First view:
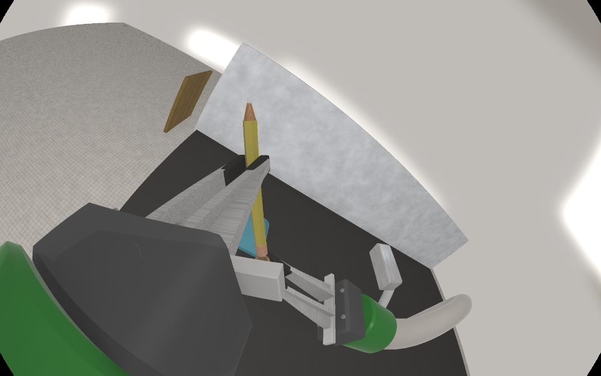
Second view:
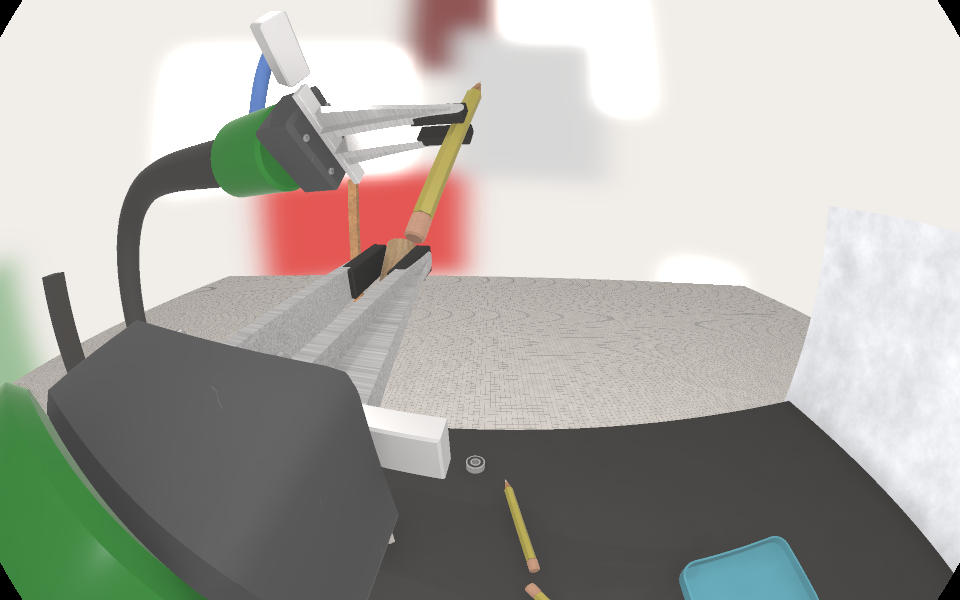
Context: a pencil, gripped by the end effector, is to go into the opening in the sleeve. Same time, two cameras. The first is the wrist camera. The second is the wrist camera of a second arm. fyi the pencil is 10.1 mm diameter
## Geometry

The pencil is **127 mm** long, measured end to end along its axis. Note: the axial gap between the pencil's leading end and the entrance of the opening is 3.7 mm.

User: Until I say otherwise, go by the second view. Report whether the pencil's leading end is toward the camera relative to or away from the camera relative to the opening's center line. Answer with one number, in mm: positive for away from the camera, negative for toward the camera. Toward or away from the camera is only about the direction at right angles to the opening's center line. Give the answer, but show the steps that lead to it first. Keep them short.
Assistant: The second view: leading end at (413, 238), opening at (402, 245)
The first view: leading end at (262, 254), opening at (261, 260)
Let g be the gap along the axis, d the offset away from the second view's camera, and s the offset to the right in the second view
s ≈ 4.4 mm
In the second view it looks 4.1 mm out along the axis: 0.88 g - 0.48 d + 0.01 s = 4.1
In the first view it looks 1.7 mm across the axis (right is positive): -1.0 d + 0.01 s = 1.7
Solving: g = 3.7 mm, d = -1.7 mm
So: -1.7

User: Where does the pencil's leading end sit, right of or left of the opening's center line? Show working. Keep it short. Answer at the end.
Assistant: Leading end at (413, 238), opening at (402, 245)
Gap along the axis ≈ 3.7 mm
Pushed straight in, it lands at (412, 245)
Its miss has a component of 9.7 px right
Scale that way ≈ 2.2 px/mm
Offset = 9.7 / 2.2 = 4.4 mm
So: Right

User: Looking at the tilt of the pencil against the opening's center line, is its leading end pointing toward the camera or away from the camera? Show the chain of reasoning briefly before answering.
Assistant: Leading end at (413, 238)
50 mm back along its center line: (445, 159)
If it were straight, that would be at (430, 160)
The difference has a component of 4.7 px toward the camera
At about 1.29 px/mm, that's 4.7 / 1.29 = 3.6 mm
Its tail end leans asin(3.6 / 50) = 4° that way, so its leading end points away from the camera
So: Away

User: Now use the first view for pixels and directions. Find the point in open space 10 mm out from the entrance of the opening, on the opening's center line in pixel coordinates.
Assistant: (259, 253)

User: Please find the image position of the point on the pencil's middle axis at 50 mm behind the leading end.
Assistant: (255, 203)

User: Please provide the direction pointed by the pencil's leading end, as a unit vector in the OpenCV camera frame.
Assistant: [0.00, 0.92, 0.39]

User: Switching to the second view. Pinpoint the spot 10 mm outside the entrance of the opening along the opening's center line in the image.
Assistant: (406, 227)

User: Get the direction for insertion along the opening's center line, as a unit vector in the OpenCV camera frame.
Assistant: [-0.08, 0.93, -0.36]

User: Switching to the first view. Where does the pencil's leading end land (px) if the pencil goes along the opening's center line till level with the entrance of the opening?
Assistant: (262, 256)
